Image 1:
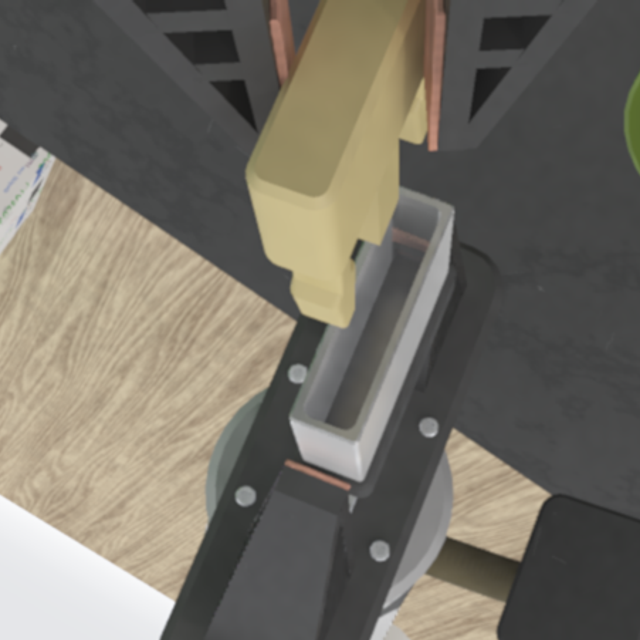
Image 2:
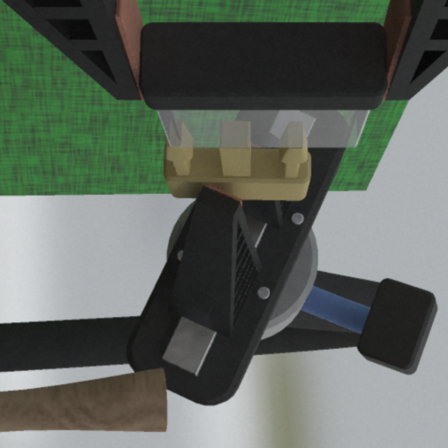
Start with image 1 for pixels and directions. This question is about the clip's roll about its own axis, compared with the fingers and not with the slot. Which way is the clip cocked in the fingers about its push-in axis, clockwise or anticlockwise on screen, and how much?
clockwise, 24°
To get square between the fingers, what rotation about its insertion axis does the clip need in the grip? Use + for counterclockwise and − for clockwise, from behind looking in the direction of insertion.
24°
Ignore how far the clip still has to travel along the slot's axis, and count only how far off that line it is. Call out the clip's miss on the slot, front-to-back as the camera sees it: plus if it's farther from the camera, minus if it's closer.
+8 mm
